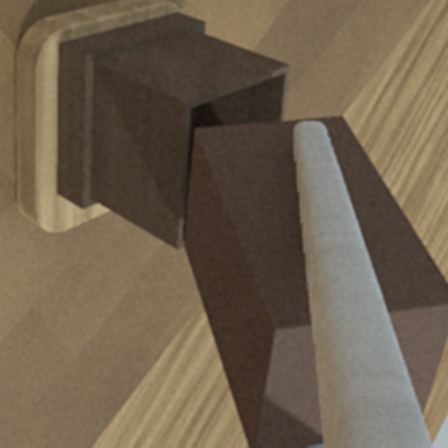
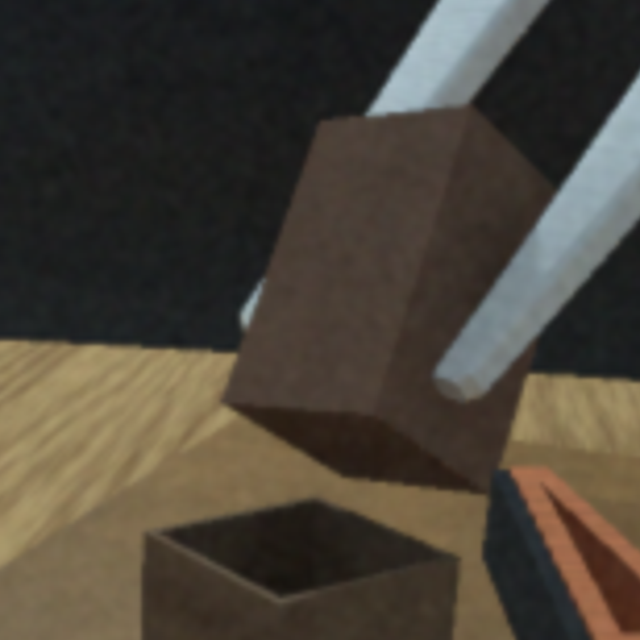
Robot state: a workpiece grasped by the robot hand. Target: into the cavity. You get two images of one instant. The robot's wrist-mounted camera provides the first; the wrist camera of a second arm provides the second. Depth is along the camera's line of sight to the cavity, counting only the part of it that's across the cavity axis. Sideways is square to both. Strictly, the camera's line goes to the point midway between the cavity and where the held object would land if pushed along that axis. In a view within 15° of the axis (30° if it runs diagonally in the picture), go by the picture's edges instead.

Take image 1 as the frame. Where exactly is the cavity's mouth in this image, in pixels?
[235, 154]
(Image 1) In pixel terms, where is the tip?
[261, 181]
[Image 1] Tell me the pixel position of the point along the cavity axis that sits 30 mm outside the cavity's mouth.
[356, 211]
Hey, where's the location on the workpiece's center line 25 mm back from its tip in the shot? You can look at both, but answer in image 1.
[305, 277]
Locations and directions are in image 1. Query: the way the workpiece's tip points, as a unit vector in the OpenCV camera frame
[-0.25, -0.51, 0.82]
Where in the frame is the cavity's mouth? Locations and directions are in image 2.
[299, 544]
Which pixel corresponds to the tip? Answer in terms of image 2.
[355, 449]
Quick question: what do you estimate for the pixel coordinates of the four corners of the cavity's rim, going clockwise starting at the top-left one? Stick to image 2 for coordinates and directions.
[156, 531], [315, 499], [446, 556], [280, 598]
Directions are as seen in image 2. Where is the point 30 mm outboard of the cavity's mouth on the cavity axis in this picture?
[309, 332]
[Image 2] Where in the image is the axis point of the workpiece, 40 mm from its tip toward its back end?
[437, 198]
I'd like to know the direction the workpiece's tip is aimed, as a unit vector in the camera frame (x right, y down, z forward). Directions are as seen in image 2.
[-0.34, 0.92, -0.17]
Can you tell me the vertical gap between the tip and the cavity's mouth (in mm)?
13 mm
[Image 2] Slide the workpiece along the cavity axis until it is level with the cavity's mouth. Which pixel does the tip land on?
[350, 538]
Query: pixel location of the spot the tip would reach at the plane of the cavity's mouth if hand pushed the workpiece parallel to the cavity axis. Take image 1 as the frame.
[210, 157]
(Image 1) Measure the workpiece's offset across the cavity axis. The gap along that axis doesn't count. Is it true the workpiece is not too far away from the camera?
Yes
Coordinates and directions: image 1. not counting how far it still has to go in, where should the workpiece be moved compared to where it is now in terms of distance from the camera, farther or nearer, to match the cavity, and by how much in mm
farther, 7 mm
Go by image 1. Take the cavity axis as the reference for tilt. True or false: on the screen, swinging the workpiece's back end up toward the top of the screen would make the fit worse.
False
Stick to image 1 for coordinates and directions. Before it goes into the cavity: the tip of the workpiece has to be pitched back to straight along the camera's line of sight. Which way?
Toward the lens
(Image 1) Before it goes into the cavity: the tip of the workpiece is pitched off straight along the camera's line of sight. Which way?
Away from the lens
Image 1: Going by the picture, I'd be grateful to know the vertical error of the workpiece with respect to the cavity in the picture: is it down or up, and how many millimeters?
Down, 3 mm
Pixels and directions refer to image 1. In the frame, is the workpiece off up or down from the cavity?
down
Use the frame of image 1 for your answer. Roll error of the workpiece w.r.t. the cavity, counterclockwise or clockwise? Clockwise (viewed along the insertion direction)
counterclockwise
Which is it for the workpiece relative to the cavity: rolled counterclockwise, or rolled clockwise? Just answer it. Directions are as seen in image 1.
counterclockwise
